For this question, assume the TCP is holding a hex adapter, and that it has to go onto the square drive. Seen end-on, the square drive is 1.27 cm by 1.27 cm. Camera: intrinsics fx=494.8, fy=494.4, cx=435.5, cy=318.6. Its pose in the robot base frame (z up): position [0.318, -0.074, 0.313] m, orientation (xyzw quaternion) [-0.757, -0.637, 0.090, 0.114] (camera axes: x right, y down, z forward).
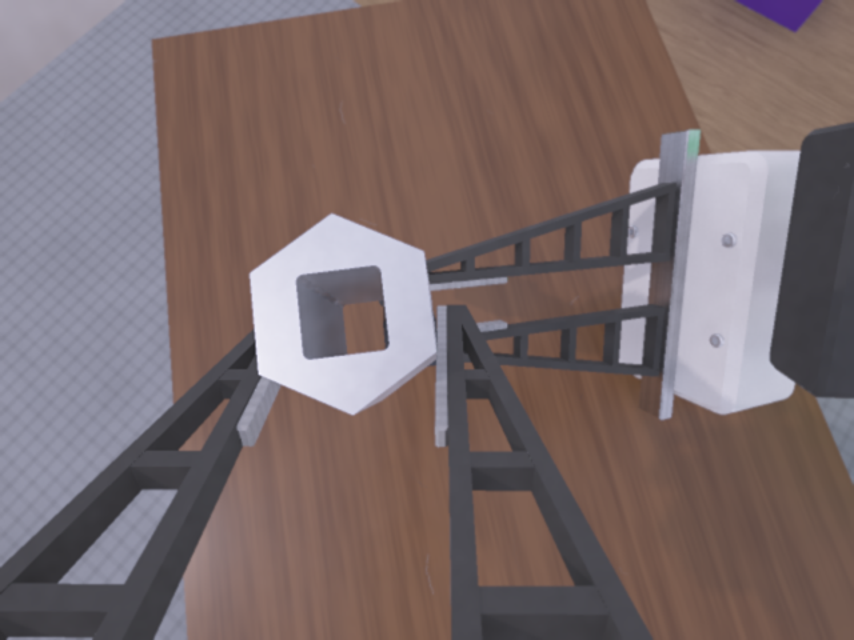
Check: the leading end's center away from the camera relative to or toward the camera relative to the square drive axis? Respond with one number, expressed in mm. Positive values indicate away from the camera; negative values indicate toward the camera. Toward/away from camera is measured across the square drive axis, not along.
-5.9

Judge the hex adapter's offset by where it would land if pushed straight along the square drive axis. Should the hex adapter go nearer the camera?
No

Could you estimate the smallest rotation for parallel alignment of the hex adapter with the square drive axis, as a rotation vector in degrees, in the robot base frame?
[-3, 22, 2]

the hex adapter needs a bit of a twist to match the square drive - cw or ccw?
cw

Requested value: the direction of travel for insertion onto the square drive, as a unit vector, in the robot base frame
[-0.53, 0.00, -0.85]

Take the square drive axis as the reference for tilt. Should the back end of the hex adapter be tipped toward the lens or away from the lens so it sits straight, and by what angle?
Away from the lens, 21°

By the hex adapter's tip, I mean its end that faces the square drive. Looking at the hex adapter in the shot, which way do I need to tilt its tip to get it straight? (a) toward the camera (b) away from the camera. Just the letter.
a

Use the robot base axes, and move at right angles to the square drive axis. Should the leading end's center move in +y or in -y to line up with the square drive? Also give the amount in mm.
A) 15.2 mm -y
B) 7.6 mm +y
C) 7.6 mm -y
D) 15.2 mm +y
B
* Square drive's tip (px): (411, 343)
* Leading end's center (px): (374, 330)
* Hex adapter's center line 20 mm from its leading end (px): (359, 322)
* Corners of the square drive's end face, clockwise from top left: (382, 320), (435, 315), (438, 365), (387, 370)
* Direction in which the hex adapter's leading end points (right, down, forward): [0.01, 0.10, 0.99]
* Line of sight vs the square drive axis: 18°
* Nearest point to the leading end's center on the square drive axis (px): (412, 353)
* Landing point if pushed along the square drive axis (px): (375, 321)
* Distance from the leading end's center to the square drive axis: 10.1 mm
